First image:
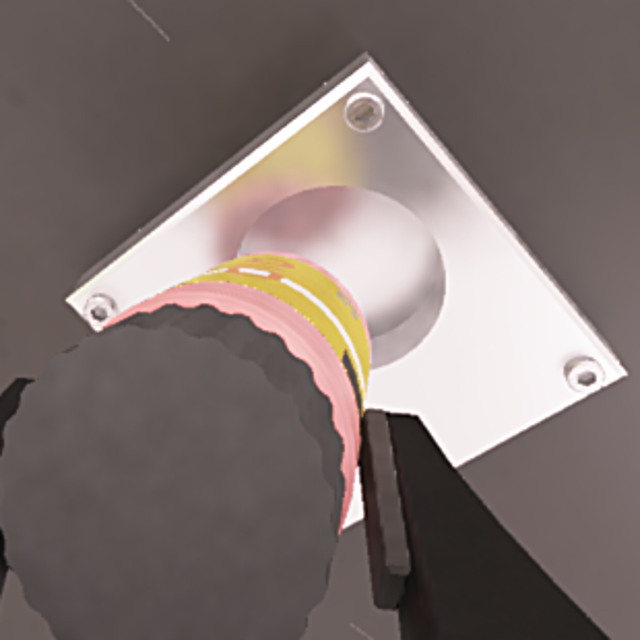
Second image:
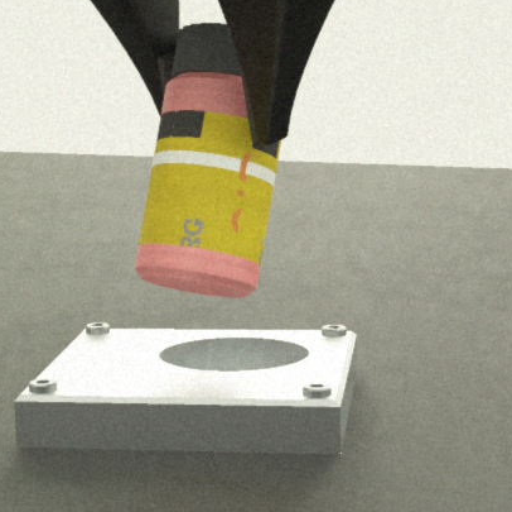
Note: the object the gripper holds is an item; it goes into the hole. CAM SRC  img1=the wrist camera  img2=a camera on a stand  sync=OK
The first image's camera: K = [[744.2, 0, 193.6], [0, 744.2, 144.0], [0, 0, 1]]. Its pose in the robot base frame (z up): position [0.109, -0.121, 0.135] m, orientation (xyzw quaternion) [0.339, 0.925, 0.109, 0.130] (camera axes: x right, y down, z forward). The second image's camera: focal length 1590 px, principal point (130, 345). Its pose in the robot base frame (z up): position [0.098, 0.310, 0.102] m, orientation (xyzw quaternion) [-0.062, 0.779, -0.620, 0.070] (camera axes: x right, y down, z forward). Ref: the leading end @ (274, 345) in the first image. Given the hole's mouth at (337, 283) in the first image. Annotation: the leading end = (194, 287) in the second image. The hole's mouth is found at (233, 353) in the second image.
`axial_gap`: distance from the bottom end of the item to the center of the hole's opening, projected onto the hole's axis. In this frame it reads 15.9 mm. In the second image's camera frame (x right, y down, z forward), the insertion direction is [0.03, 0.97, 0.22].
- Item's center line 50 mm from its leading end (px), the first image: (195, 451)
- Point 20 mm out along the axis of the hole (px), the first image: (339, 344)
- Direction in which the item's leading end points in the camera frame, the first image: [0.26, 0.05, 0.96]
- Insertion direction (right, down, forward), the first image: [0.17, -0.29, 0.94]
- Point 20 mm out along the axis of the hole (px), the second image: (232, 273)
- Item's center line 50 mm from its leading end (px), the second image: (227, 91)
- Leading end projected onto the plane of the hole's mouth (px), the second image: (195, 349)
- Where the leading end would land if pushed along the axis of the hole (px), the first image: (280, 297)
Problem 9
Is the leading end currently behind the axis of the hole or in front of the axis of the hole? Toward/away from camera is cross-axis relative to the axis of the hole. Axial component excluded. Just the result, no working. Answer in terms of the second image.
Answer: Behind
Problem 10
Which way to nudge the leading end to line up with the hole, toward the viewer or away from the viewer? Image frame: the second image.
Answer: Toward
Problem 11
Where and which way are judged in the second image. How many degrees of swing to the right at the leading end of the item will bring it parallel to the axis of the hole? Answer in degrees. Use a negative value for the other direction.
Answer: +11
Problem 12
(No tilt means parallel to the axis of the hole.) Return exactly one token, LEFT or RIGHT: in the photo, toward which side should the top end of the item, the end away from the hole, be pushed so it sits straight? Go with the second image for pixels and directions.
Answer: LEFT
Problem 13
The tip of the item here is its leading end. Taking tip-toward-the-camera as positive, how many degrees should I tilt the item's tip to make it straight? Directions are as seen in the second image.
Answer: -18 degrees
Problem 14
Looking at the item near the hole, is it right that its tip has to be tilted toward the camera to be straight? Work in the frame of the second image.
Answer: No
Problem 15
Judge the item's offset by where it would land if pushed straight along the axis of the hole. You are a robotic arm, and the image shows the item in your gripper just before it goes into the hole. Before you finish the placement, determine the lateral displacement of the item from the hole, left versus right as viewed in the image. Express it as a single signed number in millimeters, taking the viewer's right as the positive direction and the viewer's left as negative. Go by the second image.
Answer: -9.5 mm
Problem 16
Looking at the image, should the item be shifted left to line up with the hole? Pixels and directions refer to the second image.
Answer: No
